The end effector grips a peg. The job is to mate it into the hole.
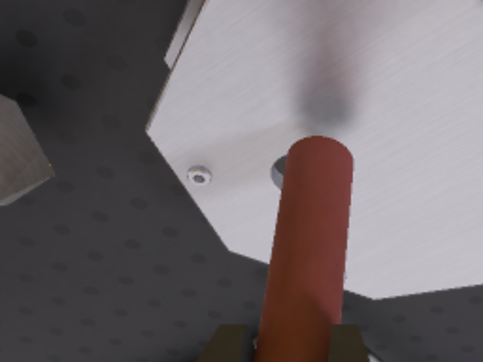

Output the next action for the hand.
Swing the peg's back end 4° away from the camera, pivoting on its tip. Move the peg 3 mm left and 10 mm away from the camera. Then slide it straight in.
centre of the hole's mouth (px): [303, 176]
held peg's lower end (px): [320, 161]
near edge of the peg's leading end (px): [323, 136]
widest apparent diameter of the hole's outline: 67 px
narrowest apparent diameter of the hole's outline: 45 px
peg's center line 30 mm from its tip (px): [303, 302]
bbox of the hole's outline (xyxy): [270, 152, 336, 198]
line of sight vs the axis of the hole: 47°
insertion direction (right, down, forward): [-0.01, -0.81, 0.58]
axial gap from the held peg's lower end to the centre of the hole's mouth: 6 mm
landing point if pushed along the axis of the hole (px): [322, 136]
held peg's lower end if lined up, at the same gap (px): [301, 200]
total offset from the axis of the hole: 11 mm
